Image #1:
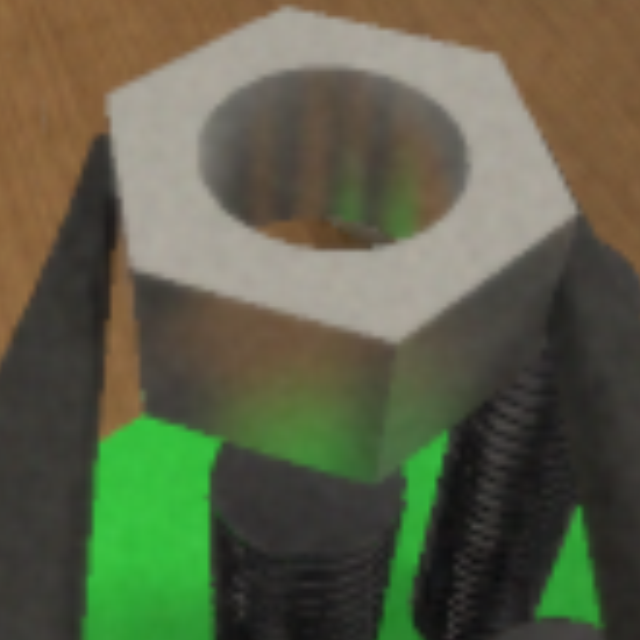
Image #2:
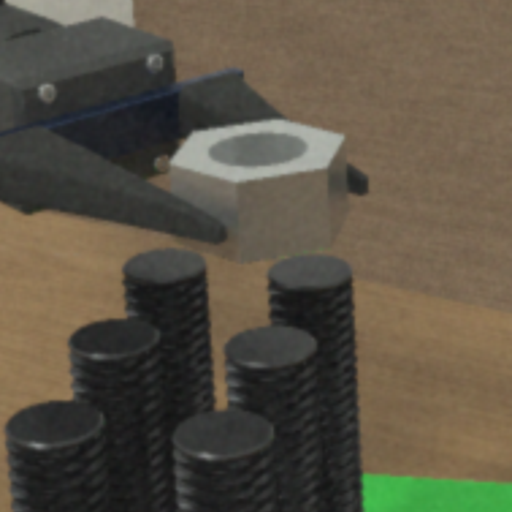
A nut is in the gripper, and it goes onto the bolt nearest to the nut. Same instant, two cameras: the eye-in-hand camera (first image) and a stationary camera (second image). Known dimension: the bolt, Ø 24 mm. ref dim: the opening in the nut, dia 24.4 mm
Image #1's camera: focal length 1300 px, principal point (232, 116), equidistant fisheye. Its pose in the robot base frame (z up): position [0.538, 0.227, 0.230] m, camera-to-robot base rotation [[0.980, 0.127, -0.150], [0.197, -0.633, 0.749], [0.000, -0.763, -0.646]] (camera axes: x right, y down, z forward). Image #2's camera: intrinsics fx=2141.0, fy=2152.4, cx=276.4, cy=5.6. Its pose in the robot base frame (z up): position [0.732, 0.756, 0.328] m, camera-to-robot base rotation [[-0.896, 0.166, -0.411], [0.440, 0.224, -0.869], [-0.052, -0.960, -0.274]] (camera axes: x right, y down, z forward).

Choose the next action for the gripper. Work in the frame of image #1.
It's lined up and straight, so guide it straight on.
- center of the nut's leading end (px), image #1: (322, 303)
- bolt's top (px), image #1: (308, 475)
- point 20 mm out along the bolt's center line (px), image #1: (317, 369)
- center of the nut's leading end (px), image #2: (263, 228)
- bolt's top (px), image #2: (269, 344)
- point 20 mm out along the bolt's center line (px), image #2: (265, 268)
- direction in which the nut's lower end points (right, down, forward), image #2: [0.06, 0.96, 0.27]
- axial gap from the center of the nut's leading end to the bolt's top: 30.5 mm
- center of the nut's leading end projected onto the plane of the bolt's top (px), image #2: (269, 344)
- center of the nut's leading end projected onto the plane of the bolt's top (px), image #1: (308, 474)
